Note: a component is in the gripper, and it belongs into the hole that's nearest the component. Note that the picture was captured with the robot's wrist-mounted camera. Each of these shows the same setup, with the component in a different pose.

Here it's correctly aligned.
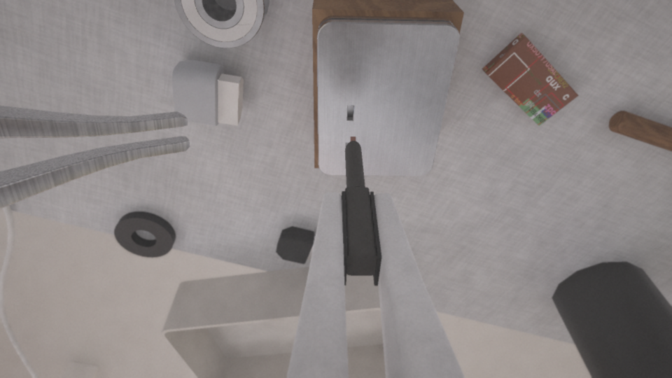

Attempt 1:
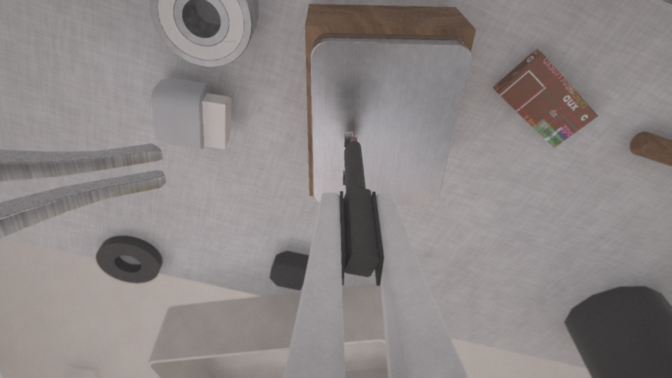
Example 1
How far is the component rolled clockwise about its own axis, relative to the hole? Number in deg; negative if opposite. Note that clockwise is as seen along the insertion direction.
14.9

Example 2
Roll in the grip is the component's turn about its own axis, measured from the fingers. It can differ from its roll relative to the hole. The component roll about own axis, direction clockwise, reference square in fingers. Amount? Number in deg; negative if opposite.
14.9

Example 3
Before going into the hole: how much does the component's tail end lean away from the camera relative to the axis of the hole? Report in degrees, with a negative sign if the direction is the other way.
0.0

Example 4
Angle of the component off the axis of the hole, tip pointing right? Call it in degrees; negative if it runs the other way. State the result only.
-0.3
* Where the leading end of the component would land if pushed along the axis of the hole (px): (351, 140)

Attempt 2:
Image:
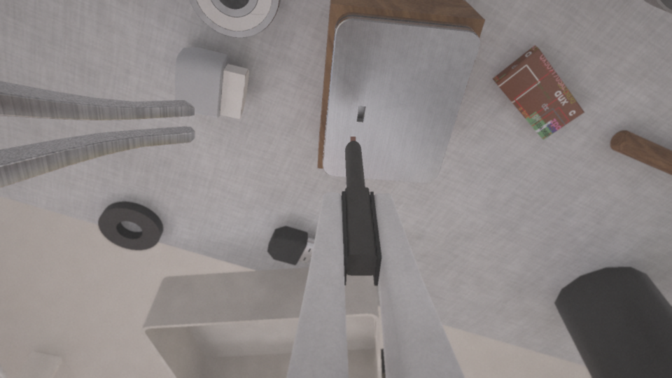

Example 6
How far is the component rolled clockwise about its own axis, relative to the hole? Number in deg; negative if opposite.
-4.4

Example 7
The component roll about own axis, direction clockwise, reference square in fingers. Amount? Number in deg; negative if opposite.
0.0

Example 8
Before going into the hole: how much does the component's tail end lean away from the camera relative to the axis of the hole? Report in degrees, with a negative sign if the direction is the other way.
0.0

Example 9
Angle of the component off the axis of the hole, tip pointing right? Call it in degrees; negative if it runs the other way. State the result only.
0.0
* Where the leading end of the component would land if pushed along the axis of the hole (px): (350, 118)

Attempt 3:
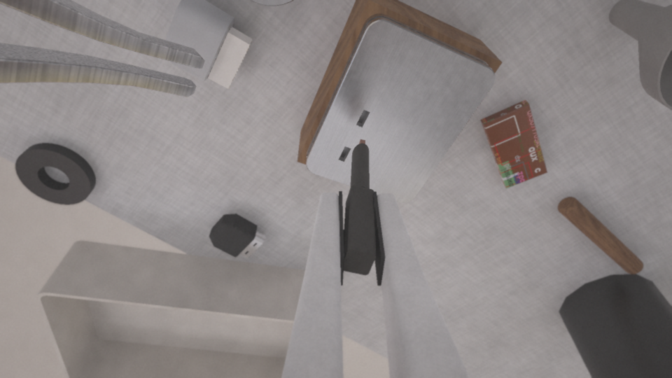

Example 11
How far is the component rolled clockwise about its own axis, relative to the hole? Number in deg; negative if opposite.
-9.9

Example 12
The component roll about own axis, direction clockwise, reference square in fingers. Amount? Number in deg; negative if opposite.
12.0

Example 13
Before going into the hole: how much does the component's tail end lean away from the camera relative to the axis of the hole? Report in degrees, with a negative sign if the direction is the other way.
-1.6

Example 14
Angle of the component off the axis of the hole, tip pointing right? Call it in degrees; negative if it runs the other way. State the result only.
4.1
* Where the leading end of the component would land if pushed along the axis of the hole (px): (358, 128)

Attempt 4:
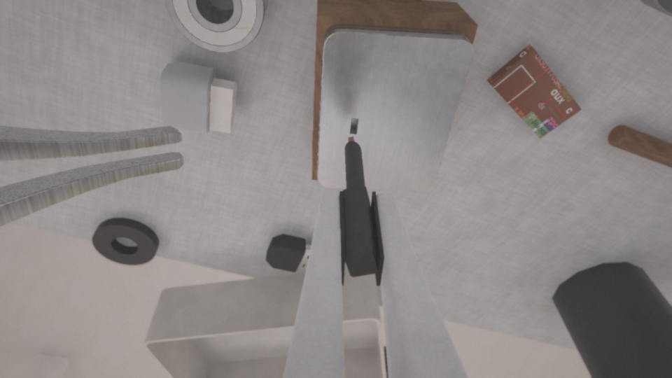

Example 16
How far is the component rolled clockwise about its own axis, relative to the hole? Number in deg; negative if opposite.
-18.2

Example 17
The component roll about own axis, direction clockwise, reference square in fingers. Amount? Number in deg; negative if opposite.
-15.6

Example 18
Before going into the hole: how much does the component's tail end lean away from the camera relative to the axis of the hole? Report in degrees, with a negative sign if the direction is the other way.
-2.1

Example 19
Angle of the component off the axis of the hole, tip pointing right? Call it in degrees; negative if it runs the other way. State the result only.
1.7
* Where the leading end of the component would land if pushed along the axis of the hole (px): (350, 126)

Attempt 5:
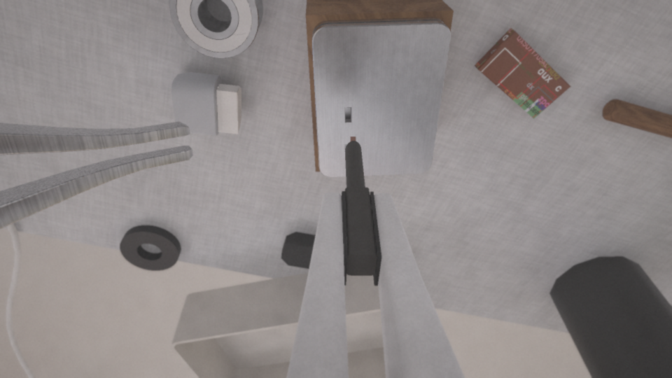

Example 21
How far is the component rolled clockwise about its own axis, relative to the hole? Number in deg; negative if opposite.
2.4

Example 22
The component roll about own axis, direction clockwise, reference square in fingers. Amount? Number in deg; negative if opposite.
0.0

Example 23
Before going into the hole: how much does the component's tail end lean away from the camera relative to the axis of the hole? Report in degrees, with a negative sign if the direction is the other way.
0.9

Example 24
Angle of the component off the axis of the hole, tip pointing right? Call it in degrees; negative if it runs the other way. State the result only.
2.1
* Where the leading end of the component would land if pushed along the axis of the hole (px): (348, 112)
